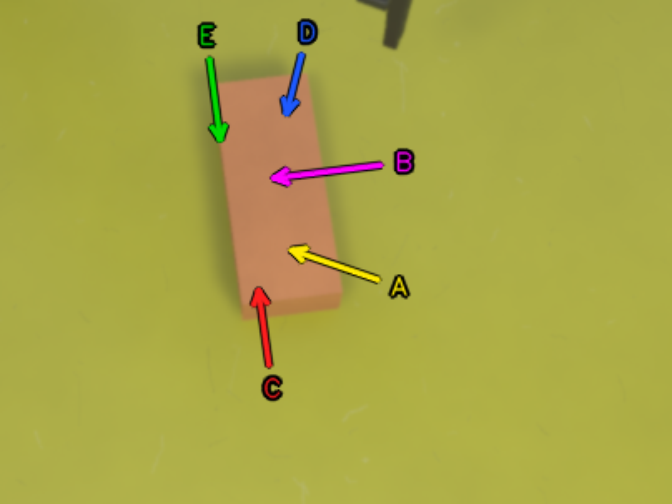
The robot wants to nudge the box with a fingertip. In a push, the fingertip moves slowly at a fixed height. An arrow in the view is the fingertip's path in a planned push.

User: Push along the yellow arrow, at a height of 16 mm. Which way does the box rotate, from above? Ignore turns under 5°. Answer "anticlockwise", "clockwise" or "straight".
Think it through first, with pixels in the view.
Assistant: The push goes from (377, 279) to (291, 250).
In the view, it goes mostly left.
The center of mass is at (275, 195).
The push's line passes below the center of mass.
Pushing left, below the center of mass, turns it clockwise.
Answer: clockwise
